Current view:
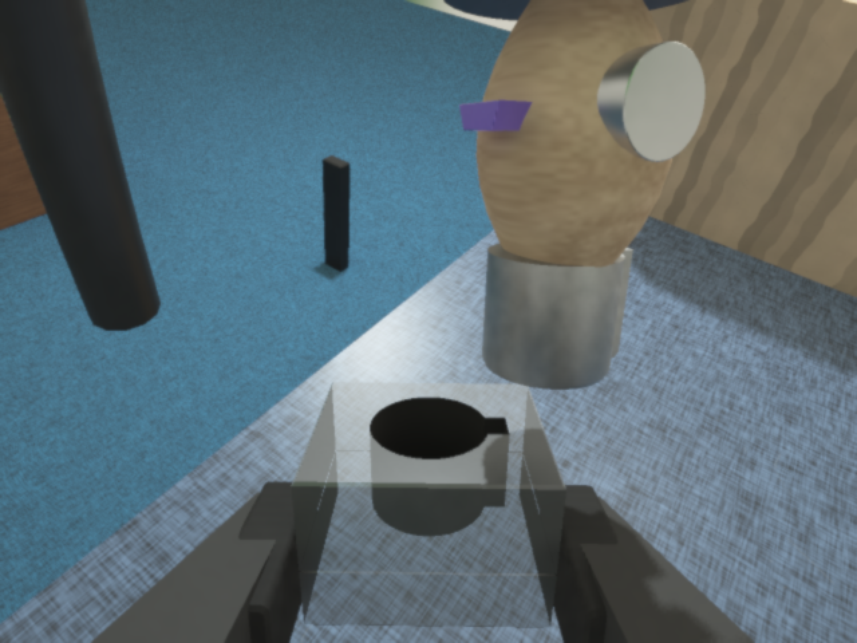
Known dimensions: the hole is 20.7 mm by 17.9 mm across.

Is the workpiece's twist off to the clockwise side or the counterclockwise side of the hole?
counterclockwise

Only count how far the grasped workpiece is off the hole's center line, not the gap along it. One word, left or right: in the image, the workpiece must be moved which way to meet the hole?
left
